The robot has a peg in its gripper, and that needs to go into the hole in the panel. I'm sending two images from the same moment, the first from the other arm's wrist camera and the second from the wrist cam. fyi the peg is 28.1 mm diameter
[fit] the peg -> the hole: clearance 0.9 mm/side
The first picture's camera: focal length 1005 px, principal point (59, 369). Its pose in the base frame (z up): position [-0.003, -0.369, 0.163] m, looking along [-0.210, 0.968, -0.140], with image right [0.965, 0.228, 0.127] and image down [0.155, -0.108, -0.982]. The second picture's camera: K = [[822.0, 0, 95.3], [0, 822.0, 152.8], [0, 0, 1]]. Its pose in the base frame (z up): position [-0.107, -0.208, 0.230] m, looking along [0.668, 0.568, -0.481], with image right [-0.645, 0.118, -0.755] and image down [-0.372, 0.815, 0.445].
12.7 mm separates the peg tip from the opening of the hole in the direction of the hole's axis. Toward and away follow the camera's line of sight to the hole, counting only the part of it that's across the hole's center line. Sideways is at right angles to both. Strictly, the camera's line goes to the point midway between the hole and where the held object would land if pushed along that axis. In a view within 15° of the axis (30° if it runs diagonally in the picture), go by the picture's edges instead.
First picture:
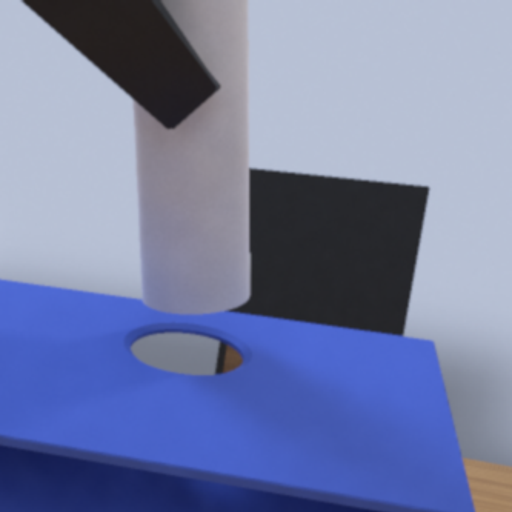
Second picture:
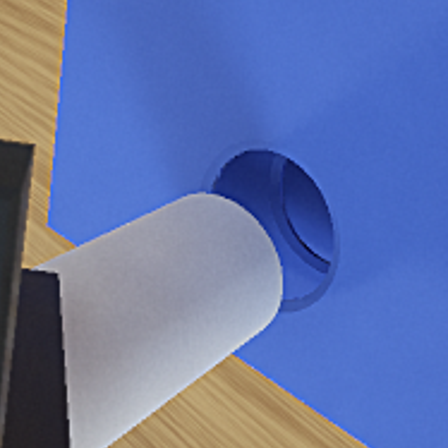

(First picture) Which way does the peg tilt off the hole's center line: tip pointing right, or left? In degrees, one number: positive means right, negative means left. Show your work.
Tip at (195, 296)
50 mm back along its center line: (190, 102)
If it were straight, that would be at (219, 103)
The difference has a component of 28.9 px left
At about 4.13 px/mm, that's 28.9 / 4.13 = 7.0 mm
Its tail end leans asin(7.0 / 50) = 8° that way, so its tip points right
=> 8
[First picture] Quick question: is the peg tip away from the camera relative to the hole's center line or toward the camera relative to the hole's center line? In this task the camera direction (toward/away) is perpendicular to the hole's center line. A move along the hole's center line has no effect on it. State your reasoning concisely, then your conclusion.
The first picture: tip at (195, 296), hole at (187, 347)
The second picture: tip at (215, 266), hole at (263, 227)
Let g be the gap along the axis, d the offset away from the first picture's camera, and s the offset to the right in the first picture
s ≈ 0.4 mm
In the first picture it looks 13.6 mm out along the axis: 0.92 g + 0.4 d = 13.6
In the second picture it looks 3.7 mm across the axis (down is positive): 0.8 d - 0.59 s = 3.7
Solving: g = 12.6 mm, d = 4.9 mm
=> away
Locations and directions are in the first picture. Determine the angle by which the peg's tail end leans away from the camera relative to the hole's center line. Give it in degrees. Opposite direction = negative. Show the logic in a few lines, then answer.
If it were straight, the peg would be seen about 70° from end-on
It's seen about 71° from end-on
Its tail end leans 71 - 70 = 1° away from the camera, so its tip points toward the camera
=> 1
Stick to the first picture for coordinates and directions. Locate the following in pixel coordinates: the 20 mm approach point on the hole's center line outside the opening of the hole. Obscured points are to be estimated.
(196, 276)
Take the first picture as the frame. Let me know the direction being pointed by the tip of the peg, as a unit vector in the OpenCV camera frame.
[0.08, 0.92, 0.38]
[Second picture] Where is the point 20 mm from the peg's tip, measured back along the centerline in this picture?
(148, 306)
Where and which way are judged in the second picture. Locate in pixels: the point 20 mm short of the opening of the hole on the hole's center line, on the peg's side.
(192, 253)
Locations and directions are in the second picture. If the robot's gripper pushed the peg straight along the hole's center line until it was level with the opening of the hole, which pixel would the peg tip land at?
(258, 249)
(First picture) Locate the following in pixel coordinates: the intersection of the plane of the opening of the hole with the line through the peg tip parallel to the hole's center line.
(189, 340)
